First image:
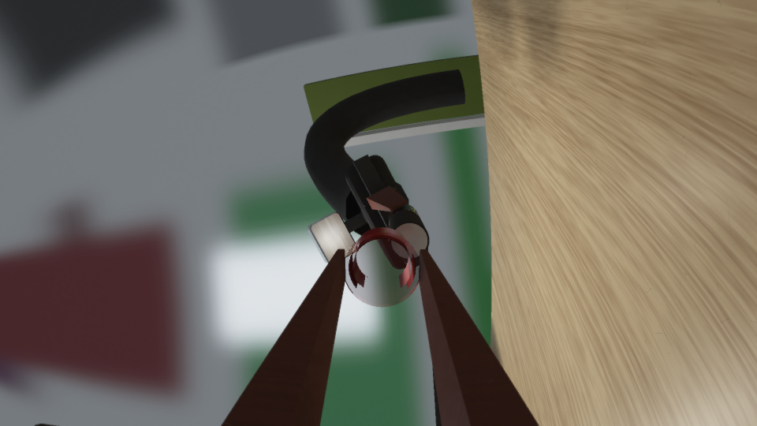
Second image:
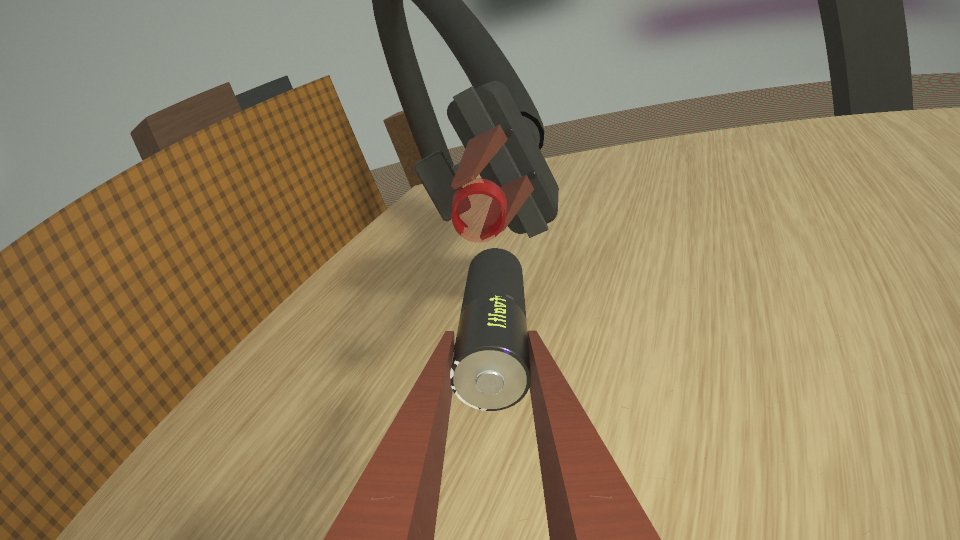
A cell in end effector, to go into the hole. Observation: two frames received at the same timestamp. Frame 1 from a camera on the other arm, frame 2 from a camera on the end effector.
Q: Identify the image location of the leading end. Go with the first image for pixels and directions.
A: [409, 241]

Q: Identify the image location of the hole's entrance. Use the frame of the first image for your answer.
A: [382, 256]

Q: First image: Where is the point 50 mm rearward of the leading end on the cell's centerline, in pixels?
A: [404, 223]

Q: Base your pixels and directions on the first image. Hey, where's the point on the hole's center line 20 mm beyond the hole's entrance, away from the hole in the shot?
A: [382, 247]

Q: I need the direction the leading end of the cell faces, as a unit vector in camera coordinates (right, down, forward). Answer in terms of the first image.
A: [-0.02, 0.15, -0.99]

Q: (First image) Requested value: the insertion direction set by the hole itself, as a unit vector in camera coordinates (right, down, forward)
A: [-0.01, 0.11, -0.99]

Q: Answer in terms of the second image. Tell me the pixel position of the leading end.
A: [495, 273]

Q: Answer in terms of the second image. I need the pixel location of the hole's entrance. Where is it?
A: [478, 216]

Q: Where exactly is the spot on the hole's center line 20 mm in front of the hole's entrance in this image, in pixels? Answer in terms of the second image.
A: [477, 229]

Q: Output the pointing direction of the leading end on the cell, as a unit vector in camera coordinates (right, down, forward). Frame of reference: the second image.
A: [0.05, -0.39, 0.92]

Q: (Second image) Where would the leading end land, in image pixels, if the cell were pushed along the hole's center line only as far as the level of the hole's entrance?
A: [494, 242]

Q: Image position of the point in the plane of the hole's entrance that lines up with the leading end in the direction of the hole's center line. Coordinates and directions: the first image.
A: [416, 258]

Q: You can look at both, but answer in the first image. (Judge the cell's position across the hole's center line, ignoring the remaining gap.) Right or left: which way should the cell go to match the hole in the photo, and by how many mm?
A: Left, 14.0 mm

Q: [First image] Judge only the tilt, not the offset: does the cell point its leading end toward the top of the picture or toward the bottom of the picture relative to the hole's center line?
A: Down

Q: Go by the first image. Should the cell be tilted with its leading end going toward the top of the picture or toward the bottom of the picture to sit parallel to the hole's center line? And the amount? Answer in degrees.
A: Up, 2°
